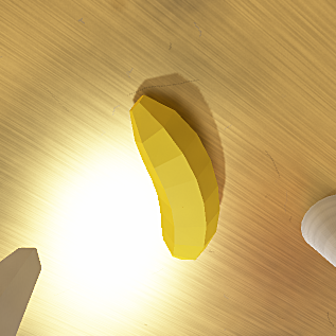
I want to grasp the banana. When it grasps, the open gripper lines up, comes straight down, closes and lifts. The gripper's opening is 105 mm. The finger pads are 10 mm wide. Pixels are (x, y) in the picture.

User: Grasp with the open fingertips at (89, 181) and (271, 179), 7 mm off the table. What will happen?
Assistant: It's held firmly, and lifts cleanly.
